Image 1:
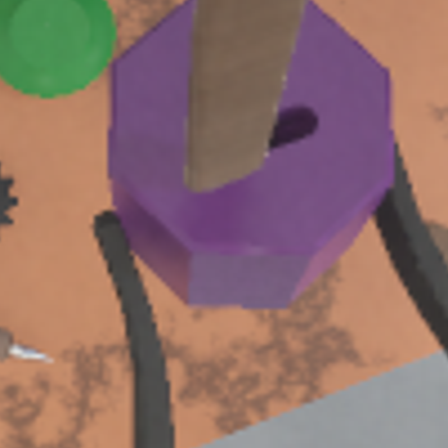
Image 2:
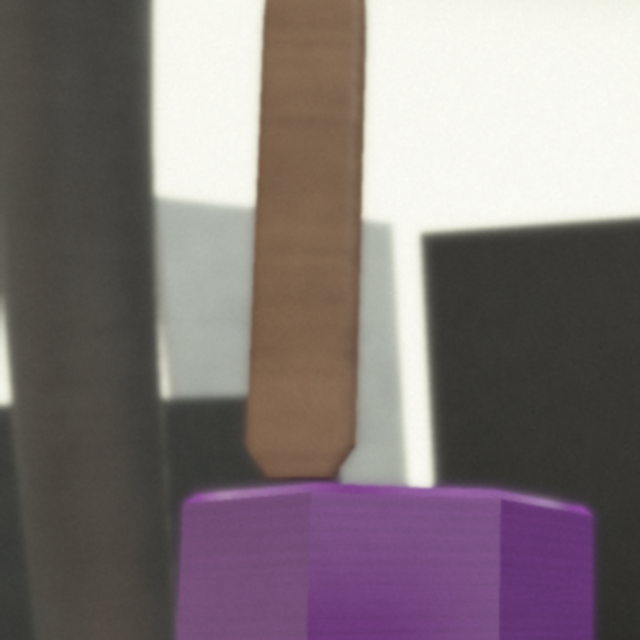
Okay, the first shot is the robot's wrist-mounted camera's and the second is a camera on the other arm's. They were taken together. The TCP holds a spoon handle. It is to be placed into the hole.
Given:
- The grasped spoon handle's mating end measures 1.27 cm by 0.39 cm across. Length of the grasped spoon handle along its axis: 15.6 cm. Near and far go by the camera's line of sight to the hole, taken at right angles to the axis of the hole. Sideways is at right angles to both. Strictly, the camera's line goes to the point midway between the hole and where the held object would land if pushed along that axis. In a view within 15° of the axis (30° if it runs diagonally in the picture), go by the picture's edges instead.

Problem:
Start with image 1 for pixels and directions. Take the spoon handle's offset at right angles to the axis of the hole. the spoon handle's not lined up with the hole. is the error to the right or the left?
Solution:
to the left
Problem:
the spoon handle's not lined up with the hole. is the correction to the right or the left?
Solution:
to the right
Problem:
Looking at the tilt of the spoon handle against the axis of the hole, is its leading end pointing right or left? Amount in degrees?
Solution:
0°
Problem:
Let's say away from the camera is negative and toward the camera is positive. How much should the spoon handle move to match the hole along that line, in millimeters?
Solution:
-11 mm
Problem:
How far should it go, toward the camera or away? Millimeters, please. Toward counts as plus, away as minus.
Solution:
-11 mm
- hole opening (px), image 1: (274, 130)
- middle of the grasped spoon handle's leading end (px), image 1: (222, 177)
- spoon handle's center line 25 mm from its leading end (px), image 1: (232, 119)
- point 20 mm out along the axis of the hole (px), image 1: (287, 82)
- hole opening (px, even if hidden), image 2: (409, 505)
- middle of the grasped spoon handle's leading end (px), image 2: (300, 478)
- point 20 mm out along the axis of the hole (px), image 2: (412, 349)
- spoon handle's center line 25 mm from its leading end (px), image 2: (307, 276)
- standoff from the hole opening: 3 mm
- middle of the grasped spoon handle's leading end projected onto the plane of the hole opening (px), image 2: (299, 501)
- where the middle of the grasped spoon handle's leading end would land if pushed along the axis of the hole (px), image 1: (222, 182)
